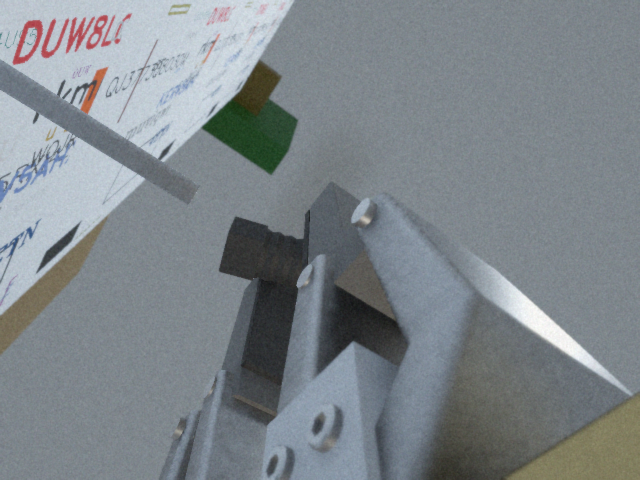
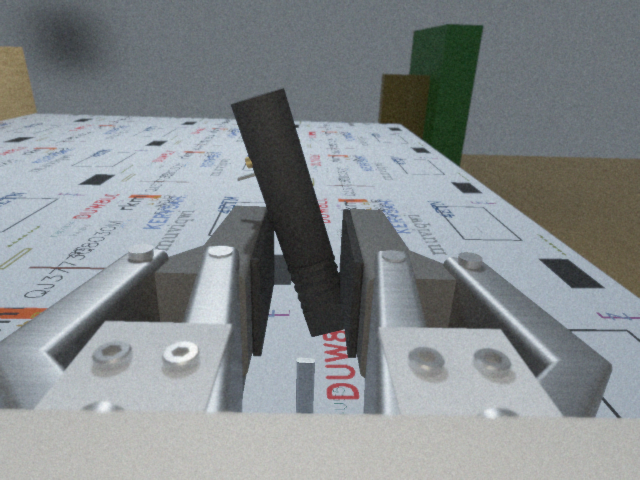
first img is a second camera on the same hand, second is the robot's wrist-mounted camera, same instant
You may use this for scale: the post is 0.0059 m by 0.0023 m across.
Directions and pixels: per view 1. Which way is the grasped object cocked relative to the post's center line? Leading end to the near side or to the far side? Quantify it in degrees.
9° to the far side
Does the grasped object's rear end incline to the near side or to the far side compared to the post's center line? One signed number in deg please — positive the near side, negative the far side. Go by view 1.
+9
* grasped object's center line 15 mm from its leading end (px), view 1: (282, 259)
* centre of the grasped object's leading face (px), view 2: (331, 324)
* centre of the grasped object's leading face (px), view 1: (226, 243)
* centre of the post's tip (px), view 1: (194, 195)
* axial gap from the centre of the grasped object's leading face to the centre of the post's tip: 13 mm
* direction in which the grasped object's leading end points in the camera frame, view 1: [-0.95, -0.28, -0.14]
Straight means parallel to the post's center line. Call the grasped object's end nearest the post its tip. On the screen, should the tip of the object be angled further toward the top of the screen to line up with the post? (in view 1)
Yes
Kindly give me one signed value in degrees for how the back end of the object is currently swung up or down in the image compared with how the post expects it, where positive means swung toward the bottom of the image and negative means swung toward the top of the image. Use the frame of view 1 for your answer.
-16°
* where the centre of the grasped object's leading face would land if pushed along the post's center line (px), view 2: (329, 358)
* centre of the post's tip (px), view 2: (305, 360)
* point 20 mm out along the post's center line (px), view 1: (264, 239)
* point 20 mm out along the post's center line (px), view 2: (307, 306)
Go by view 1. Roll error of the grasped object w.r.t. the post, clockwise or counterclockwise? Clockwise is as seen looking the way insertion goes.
counterclockwise
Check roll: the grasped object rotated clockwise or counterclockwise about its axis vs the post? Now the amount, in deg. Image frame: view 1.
4° counterclockwise
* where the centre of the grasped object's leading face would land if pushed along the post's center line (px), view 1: (181, 216)
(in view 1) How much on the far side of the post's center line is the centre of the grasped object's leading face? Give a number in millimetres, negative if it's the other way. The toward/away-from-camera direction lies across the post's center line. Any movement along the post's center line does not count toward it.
+5
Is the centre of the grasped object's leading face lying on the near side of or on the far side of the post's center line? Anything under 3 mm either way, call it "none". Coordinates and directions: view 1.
far side
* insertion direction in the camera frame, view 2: [-0.03, 0.92, 0.40]
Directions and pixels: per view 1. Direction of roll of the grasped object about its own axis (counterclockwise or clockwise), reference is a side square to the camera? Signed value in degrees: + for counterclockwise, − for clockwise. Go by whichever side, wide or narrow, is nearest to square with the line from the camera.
+32
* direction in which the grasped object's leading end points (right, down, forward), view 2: [0.27, 0.88, 0.38]
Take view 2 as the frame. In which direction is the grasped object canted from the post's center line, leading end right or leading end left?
right
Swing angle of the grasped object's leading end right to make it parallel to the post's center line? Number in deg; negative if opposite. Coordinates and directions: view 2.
-18
